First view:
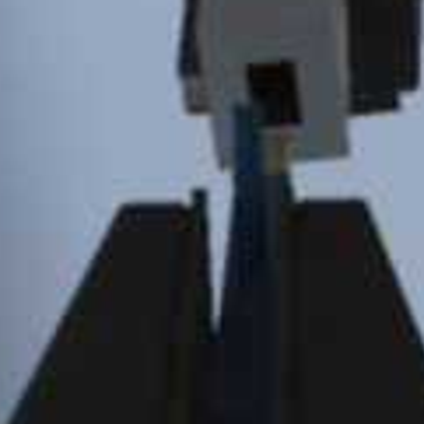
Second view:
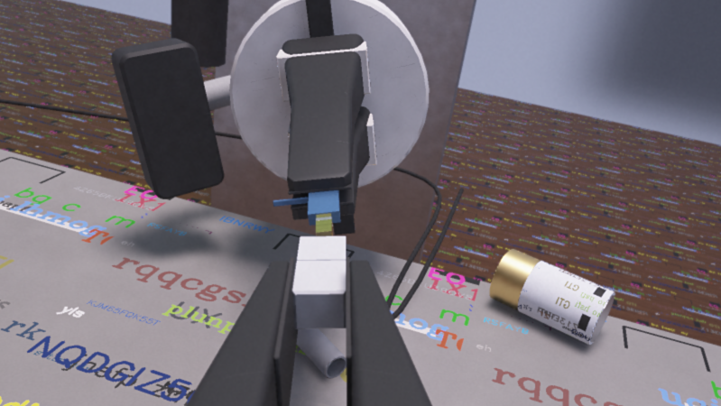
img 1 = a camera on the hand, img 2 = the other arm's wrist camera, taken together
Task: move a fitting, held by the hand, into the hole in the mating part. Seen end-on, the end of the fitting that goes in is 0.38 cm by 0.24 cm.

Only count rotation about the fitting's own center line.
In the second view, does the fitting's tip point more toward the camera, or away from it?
Toward
